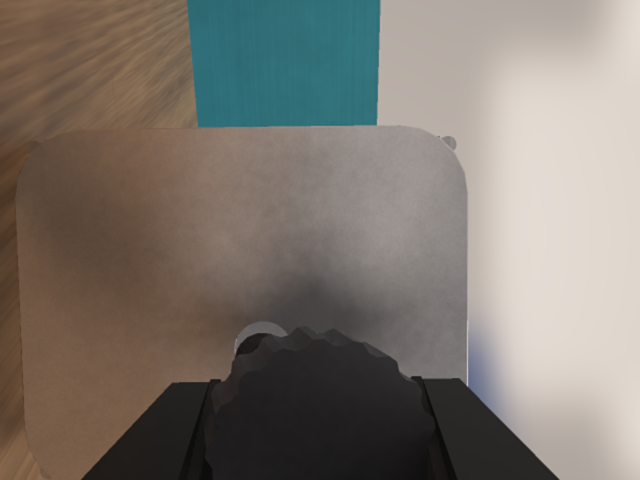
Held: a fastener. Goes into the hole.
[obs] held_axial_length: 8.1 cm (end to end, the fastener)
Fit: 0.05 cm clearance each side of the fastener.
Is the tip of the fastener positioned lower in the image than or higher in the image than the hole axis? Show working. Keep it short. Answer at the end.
Leading end at (261,359), hole at (263,349)
Gap along the axis ≈ 7.6 mm
Pushed straight in, it lands at (263,353)
Its miss has a component of 3.3 px toward the bottom of the picture
Scale that way ≈ 3.35 px/mm
Offset = 3.3 / 3.35 = 1.0 mm
=> lower

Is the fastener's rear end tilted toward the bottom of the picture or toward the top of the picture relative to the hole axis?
up
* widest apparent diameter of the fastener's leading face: 52 px
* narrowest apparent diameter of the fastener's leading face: 49 px
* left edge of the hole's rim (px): (234,349)
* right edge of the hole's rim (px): (292,349)
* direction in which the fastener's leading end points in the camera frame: [-0.22, -0.01, 0.98]
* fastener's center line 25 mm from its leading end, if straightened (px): (253,385)
